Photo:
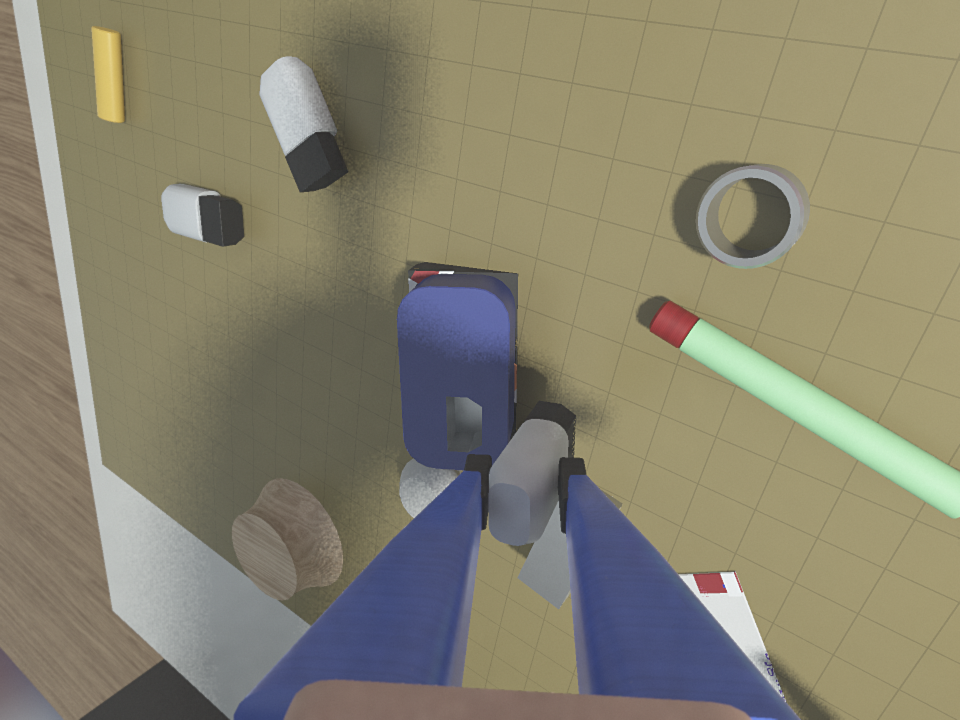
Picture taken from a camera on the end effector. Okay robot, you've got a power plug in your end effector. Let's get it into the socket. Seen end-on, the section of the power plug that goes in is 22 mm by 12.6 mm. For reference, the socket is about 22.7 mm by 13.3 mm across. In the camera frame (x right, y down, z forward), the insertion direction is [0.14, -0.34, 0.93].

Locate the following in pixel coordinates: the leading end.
[556, 433]
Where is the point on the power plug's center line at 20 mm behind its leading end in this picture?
[539, 462]
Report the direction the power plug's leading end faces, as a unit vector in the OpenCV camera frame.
[0.36, -0.33, 0.87]
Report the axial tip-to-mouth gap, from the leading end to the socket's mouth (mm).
19.9
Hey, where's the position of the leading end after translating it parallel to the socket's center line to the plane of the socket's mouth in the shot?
[558, 408]
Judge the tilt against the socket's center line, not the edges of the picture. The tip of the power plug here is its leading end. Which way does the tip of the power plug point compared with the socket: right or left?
Right
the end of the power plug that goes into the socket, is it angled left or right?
right
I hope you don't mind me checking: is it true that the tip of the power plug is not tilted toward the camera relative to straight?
No
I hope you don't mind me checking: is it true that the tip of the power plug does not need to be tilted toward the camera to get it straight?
Yes
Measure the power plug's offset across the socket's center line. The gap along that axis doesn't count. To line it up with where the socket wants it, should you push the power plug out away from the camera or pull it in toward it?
Push out
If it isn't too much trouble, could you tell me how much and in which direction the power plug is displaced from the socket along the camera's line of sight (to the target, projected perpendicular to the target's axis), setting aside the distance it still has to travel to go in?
15.7 mm toward the camera
